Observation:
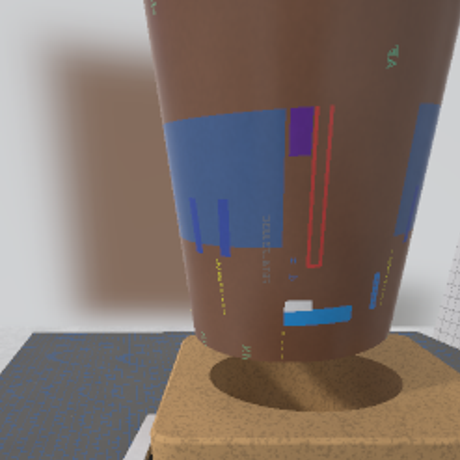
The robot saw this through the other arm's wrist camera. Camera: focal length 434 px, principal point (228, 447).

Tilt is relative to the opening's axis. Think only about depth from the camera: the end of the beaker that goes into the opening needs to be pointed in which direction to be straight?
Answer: Toward the camera

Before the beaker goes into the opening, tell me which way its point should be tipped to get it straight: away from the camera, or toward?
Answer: Toward

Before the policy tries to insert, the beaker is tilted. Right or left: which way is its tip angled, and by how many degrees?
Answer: Right, 2 degrees

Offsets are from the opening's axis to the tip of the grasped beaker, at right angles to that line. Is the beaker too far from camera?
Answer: No

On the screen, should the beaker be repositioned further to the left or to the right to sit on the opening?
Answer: It should be repositioned further to the right.
